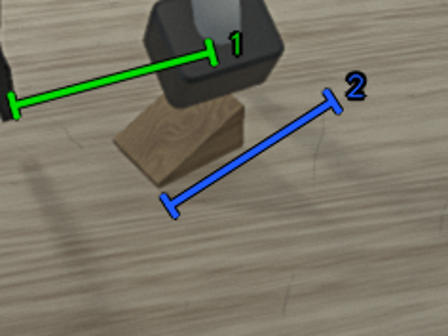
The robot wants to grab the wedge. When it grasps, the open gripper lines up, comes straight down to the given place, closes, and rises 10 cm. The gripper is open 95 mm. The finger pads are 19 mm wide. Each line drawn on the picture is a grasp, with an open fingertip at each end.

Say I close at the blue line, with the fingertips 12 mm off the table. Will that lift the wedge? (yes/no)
no
